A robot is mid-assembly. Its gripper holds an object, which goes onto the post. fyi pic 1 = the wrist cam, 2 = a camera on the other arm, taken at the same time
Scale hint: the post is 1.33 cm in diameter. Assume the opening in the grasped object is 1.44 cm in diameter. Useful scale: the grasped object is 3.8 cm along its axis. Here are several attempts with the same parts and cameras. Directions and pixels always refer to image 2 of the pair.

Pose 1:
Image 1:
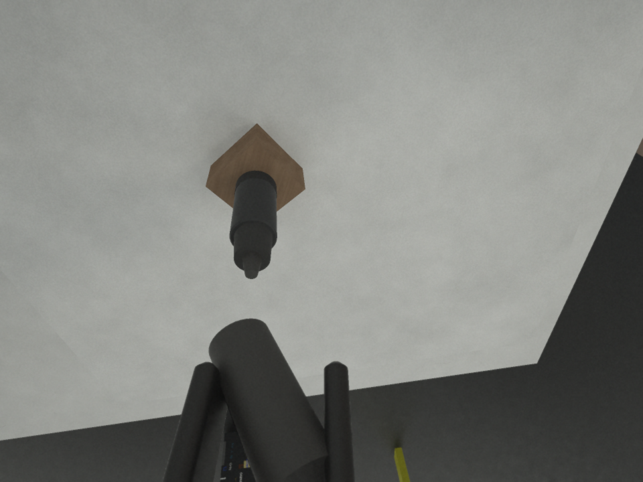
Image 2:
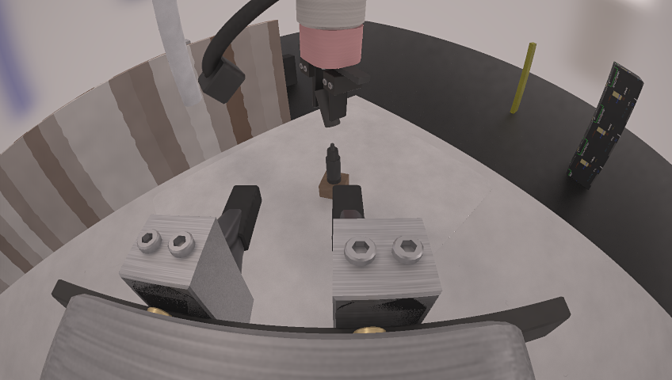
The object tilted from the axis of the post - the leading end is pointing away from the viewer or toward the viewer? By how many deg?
toward, 19°
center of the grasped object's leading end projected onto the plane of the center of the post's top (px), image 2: (333, 144)
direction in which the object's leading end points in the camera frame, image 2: [0.26, 0.87, 0.42]

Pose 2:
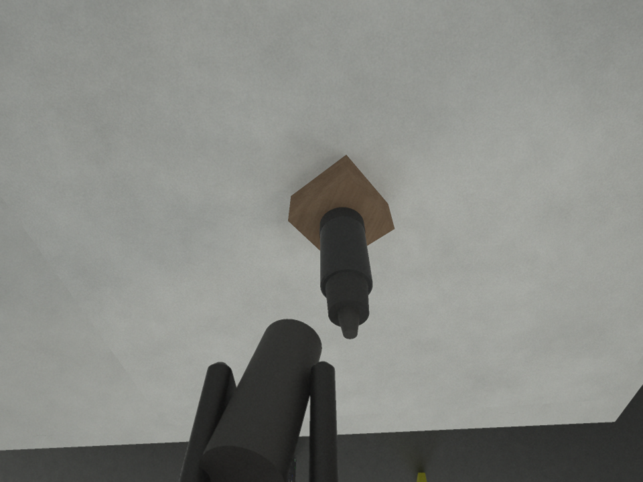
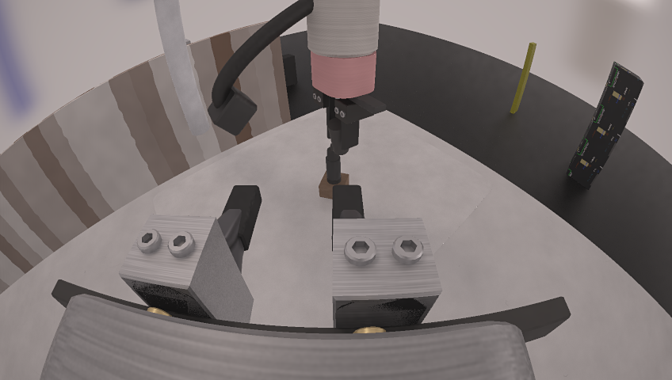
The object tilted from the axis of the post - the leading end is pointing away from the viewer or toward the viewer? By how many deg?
away, 16°
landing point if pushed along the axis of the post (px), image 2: (341, 150)
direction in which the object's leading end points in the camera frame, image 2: [0.13, 0.48, 0.87]

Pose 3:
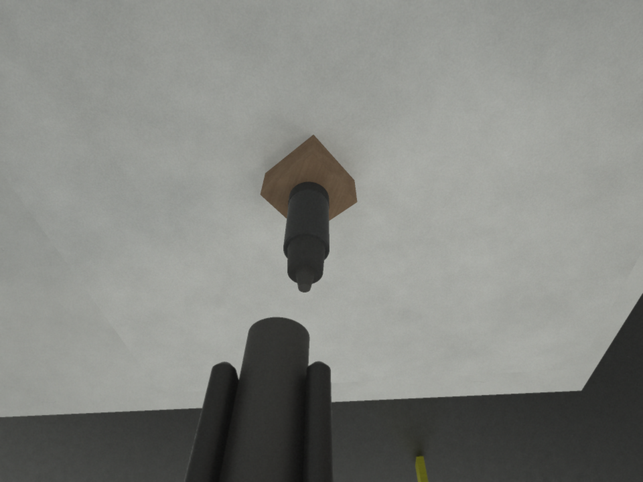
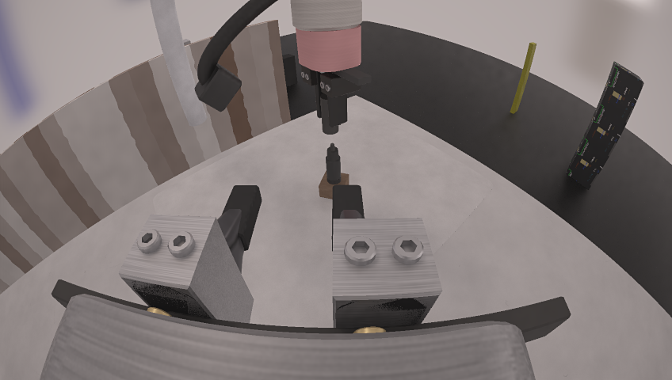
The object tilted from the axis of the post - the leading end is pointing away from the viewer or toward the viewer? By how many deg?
0°
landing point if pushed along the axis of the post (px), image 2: (331, 148)
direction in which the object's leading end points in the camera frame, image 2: [0.03, 0.70, 0.71]

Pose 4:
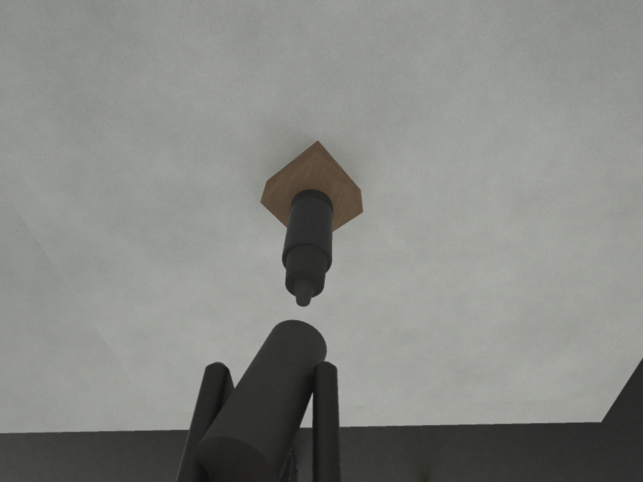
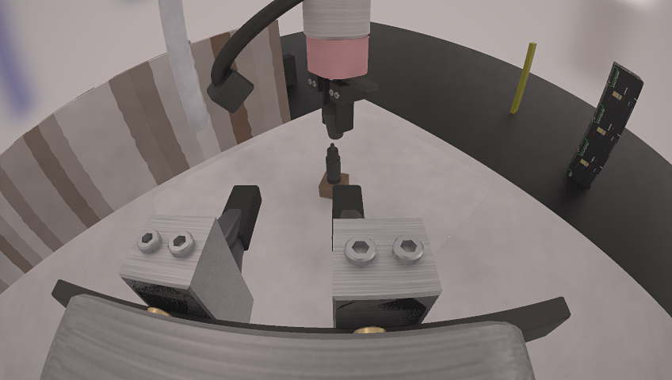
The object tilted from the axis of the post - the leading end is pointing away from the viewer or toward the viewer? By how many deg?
away, 19°
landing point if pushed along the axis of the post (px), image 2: (336, 142)
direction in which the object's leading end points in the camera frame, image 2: [0.12, 0.44, 0.89]
